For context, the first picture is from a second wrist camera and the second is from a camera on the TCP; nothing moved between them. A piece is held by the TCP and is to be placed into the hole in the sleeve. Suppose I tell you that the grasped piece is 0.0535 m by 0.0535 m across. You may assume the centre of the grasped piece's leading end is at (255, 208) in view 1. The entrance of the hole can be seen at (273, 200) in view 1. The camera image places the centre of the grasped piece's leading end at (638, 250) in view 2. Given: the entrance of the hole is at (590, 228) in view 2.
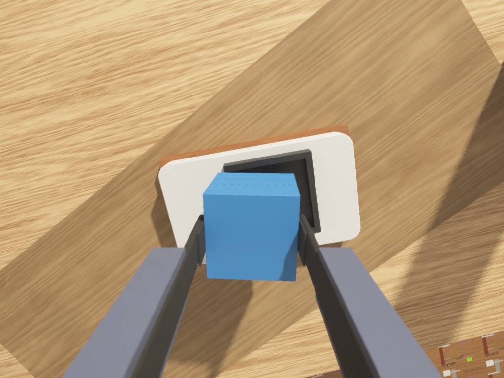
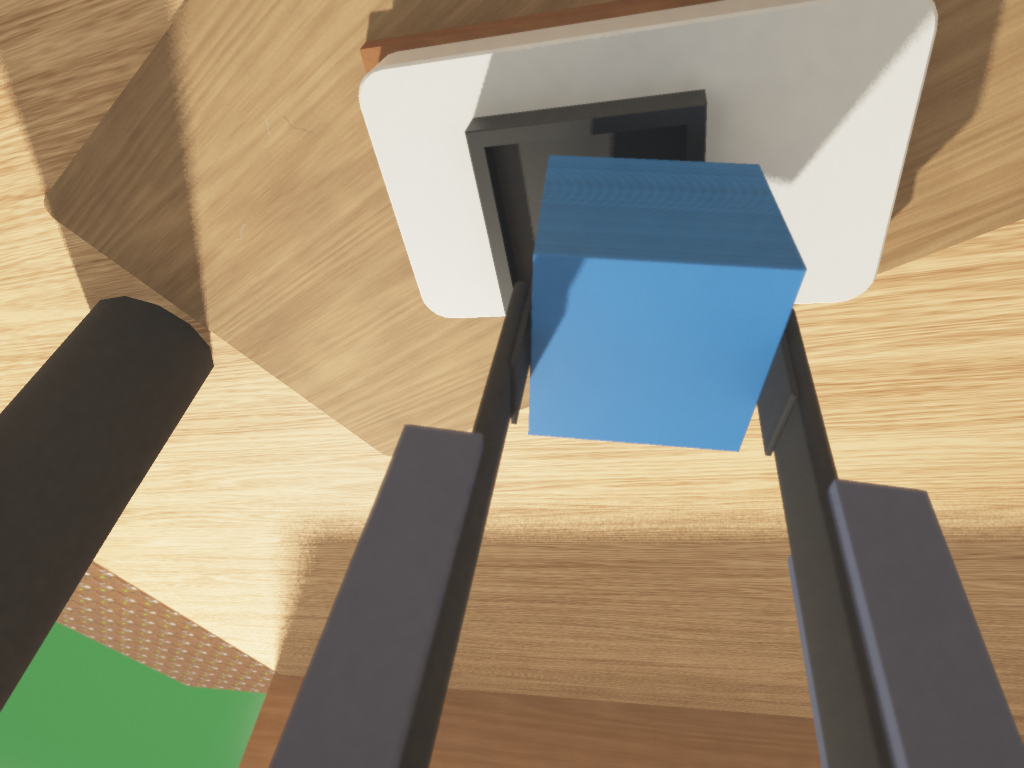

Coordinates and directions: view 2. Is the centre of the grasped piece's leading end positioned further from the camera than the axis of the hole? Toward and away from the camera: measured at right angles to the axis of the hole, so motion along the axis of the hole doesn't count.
No
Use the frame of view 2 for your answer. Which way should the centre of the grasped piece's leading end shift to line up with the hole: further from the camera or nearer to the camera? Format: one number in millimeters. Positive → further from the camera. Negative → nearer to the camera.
+1.3
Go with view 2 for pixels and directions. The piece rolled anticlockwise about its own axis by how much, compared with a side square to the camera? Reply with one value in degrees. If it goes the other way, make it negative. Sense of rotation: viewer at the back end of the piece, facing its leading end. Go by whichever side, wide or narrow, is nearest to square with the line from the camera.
-12.0
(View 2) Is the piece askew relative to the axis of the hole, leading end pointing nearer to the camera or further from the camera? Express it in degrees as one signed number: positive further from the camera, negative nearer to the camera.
+0.6
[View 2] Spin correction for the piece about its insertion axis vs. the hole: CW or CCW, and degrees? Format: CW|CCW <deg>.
CCW 10.2
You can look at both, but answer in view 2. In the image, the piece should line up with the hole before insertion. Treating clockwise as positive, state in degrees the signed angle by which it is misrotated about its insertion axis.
+10.2°
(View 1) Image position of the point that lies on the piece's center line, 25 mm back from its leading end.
(253, 221)
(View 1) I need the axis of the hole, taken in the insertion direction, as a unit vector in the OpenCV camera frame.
[0.00, -0.28, 0.96]
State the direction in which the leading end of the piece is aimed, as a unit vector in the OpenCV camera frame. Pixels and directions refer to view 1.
[0.06, -0.29, 0.96]
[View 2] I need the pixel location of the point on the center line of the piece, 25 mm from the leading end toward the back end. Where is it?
(642, 300)
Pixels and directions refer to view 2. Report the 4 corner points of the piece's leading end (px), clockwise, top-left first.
(549, 154), (759, 163), (712, 331), (541, 320)
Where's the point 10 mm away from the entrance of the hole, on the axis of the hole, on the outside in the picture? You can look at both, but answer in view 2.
(588, 245)
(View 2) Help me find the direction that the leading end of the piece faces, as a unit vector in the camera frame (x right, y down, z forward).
[0.11, -0.67, 0.74]
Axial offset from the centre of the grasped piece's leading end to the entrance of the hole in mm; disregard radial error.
13.5 mm
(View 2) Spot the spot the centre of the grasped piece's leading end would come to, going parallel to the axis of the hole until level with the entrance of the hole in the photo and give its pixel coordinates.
(639, 227)
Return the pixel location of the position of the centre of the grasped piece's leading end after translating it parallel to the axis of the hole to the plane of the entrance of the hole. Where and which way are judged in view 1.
(255, 202)
